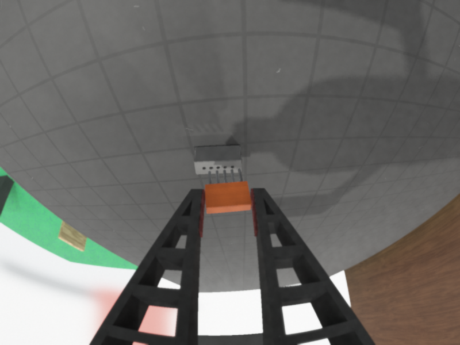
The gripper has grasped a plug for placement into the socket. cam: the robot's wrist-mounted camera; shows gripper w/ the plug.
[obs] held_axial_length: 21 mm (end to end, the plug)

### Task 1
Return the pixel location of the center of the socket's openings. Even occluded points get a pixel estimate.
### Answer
(218, 167)
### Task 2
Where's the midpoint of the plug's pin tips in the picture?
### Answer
(224, 170)
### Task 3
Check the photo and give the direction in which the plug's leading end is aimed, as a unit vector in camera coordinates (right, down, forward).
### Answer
[-0.10, -0.75, 0.65]
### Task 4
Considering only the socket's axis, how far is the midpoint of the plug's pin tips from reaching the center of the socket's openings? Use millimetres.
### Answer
4.7 mm
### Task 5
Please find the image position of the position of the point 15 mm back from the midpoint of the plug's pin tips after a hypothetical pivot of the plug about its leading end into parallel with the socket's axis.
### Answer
(225, 197)
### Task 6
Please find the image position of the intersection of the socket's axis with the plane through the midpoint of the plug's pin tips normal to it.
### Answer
(218, 175)
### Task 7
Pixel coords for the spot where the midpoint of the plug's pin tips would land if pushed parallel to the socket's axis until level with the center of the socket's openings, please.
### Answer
(224, 163)
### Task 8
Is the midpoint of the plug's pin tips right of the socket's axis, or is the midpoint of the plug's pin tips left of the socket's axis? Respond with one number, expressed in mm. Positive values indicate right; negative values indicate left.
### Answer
2.9
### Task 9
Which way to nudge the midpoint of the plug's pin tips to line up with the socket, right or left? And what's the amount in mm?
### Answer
2.9 mm left
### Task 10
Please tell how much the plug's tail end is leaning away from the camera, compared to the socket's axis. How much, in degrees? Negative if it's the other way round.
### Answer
0
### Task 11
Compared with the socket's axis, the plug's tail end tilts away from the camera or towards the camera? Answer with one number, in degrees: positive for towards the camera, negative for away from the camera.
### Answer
0
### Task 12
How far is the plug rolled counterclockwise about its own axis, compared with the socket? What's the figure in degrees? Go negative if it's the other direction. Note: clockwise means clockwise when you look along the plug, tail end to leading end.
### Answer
0
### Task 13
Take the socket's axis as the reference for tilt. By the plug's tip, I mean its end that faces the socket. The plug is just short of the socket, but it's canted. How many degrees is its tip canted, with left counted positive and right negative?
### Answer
+3°
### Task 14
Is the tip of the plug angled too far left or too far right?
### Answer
Too far left
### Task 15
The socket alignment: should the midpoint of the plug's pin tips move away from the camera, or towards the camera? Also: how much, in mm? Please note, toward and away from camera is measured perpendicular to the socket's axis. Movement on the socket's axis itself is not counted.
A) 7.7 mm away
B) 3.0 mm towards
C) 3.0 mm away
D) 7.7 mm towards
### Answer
C
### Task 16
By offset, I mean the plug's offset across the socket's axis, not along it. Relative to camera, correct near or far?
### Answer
Far
